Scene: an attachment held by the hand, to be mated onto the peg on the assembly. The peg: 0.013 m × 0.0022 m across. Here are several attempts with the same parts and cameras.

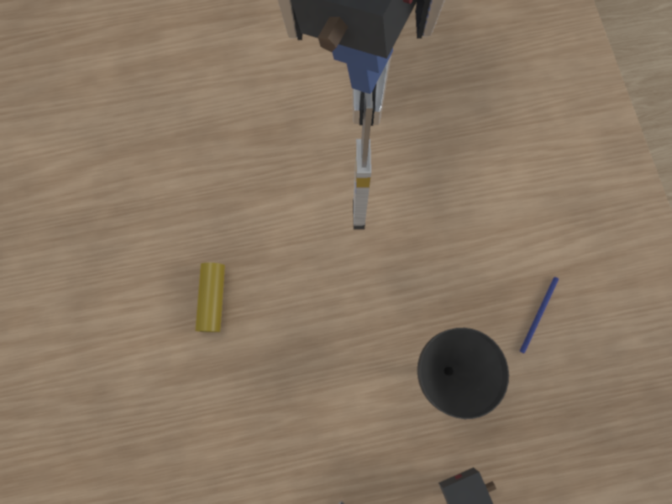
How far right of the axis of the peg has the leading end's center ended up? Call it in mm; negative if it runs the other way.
1
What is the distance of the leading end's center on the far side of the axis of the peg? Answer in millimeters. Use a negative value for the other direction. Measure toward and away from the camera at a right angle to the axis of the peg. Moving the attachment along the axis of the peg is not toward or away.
-5
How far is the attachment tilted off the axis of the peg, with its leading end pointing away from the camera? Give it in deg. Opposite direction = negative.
0
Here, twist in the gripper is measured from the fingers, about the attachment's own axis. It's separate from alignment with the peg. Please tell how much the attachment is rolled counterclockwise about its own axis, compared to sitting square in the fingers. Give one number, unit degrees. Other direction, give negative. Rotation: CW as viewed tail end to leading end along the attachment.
-27
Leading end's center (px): (372, 69)
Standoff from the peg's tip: 18 mm

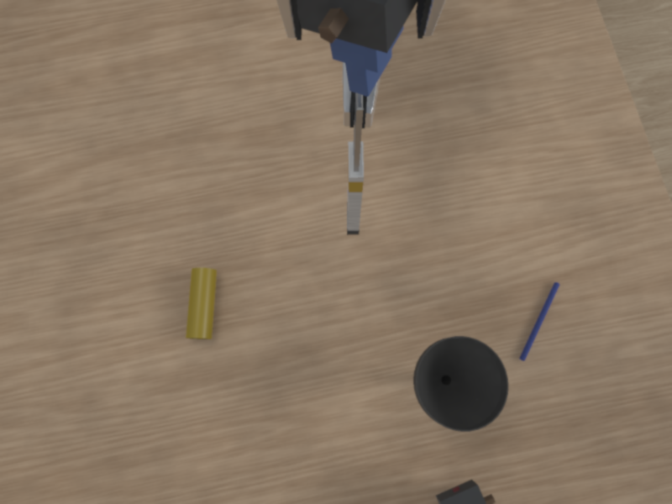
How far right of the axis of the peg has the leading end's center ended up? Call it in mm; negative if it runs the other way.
3
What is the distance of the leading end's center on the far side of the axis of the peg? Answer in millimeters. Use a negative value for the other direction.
0
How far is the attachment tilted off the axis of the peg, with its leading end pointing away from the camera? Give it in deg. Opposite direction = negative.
-5
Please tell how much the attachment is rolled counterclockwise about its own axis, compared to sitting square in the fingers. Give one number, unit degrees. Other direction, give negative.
-28
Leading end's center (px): (370, 73)
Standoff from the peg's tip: 10 mm

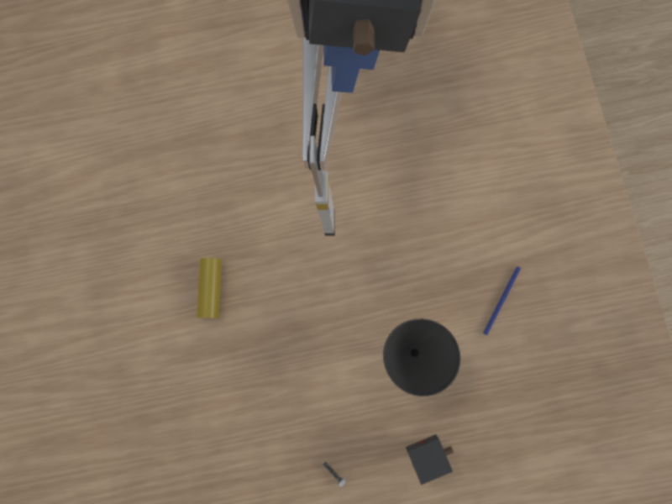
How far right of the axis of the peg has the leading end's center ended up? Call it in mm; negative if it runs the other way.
16
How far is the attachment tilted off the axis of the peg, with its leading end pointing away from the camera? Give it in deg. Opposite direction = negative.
-3
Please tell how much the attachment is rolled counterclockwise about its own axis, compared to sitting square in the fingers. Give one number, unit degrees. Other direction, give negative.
0
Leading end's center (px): (342, 69)
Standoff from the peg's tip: 60 mm

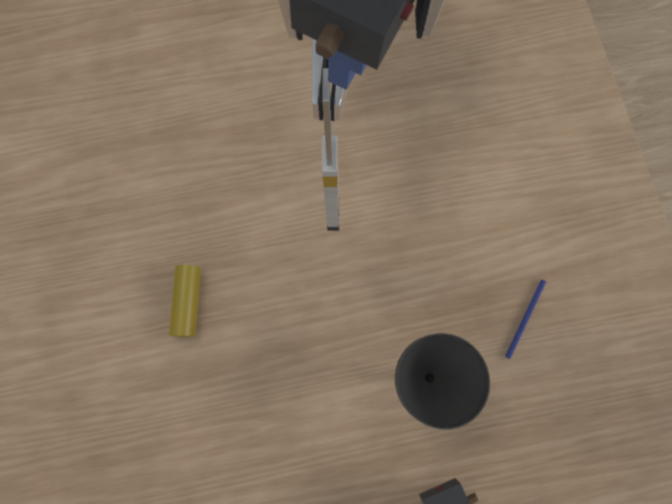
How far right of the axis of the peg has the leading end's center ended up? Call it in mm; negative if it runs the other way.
8
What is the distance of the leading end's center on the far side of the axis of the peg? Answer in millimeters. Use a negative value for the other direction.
3
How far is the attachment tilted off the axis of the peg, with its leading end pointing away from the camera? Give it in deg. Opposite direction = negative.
6
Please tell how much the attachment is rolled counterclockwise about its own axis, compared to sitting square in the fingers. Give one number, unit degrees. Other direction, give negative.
-27
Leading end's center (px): (349, 63)
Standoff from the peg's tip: 6 mm

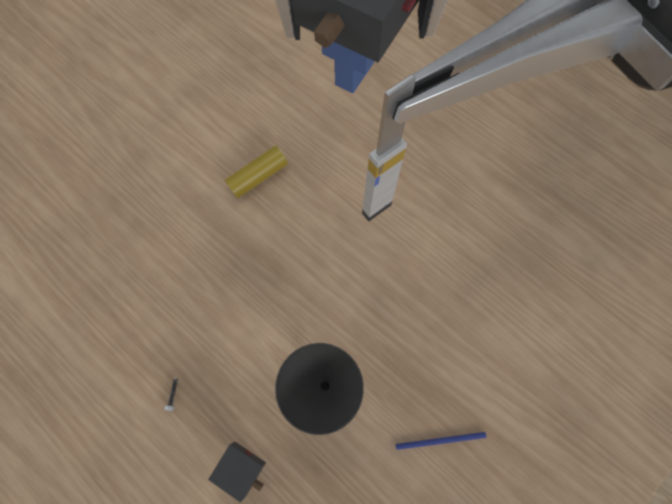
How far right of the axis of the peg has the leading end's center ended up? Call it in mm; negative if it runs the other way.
-15
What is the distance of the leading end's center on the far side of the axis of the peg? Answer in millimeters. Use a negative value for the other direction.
-12
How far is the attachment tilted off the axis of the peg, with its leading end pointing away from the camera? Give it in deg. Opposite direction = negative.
0
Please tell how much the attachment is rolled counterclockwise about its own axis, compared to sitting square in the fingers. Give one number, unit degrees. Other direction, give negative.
-30
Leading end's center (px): (357, 69)
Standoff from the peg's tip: 20 mm

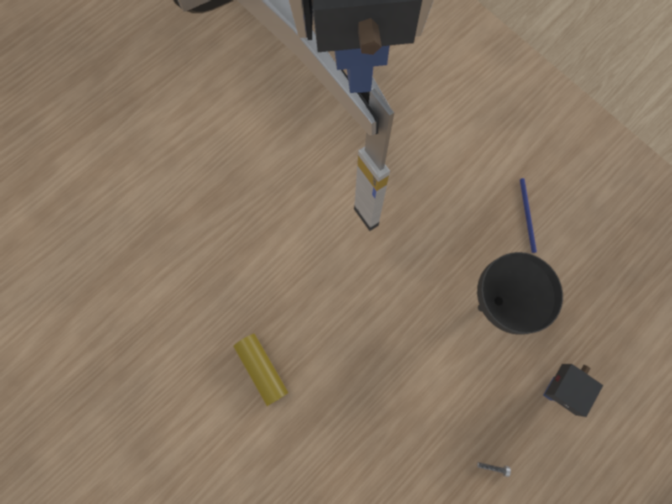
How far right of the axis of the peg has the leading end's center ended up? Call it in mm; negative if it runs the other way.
-10
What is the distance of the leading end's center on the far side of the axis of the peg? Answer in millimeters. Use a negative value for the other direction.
-8
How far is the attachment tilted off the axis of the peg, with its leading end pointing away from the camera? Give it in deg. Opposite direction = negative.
0
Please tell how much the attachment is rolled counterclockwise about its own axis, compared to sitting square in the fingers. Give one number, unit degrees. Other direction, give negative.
6
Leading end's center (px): (357, 69)
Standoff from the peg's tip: 28 mm

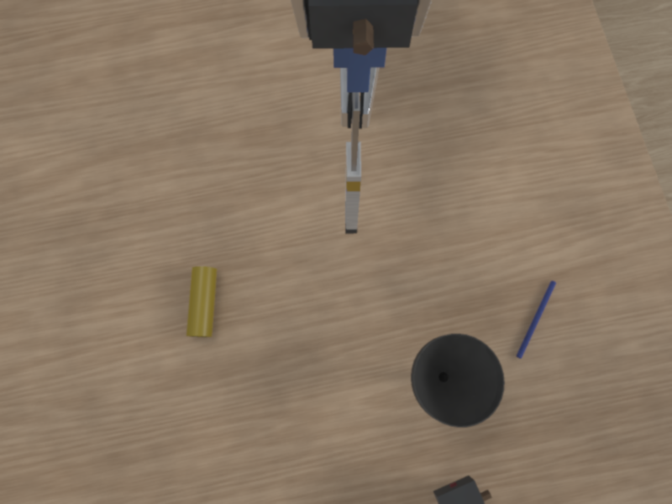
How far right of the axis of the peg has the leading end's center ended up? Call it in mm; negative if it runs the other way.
0
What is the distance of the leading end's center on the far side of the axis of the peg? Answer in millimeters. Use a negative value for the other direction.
0
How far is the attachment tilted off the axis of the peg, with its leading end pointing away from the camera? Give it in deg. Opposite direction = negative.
0
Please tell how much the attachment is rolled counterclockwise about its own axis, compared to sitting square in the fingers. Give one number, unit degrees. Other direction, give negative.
0
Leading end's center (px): (357, 69)
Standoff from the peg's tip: 13 mm

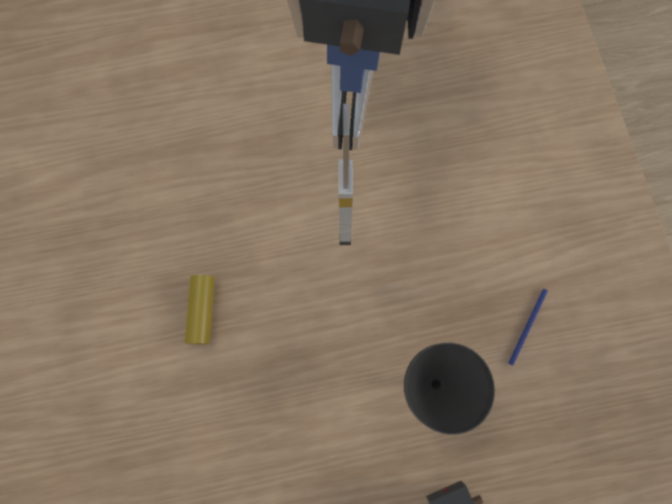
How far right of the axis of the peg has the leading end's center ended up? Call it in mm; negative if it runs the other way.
2
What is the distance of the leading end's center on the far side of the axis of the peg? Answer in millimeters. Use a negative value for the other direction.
5
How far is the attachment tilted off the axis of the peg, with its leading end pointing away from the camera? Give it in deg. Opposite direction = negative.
0
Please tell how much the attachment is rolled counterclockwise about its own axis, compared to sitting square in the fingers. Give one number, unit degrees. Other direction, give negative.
-9
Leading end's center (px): (354, 68)
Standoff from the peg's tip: 22 mm
